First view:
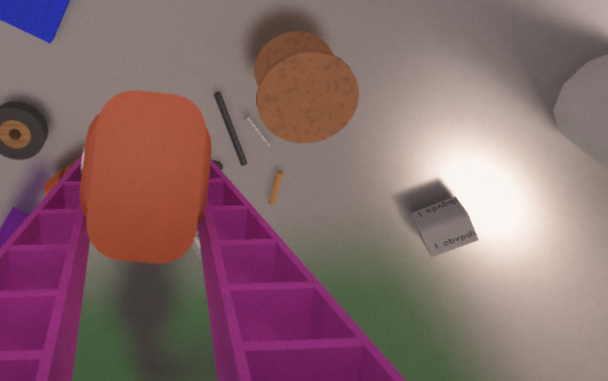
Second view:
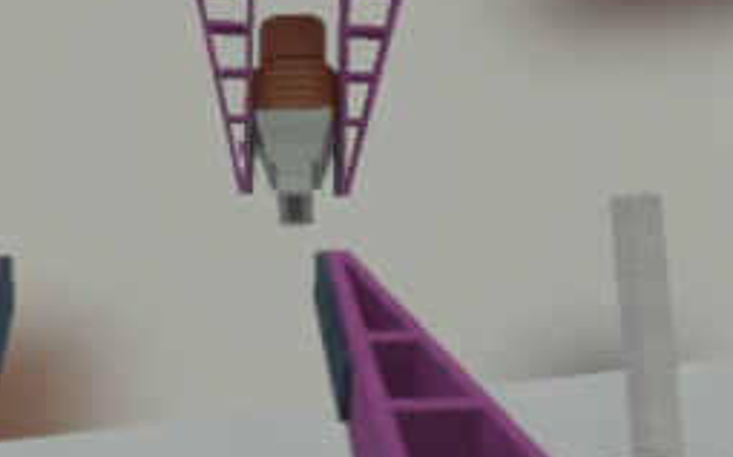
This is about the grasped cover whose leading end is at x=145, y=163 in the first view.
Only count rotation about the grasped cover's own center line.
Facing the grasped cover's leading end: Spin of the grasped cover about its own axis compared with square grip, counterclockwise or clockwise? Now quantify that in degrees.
counterclockwise, 6 deg
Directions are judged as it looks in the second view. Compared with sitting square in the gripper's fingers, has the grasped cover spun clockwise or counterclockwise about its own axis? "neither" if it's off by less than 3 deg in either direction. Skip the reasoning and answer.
counterclockwise
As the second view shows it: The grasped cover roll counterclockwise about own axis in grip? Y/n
yes
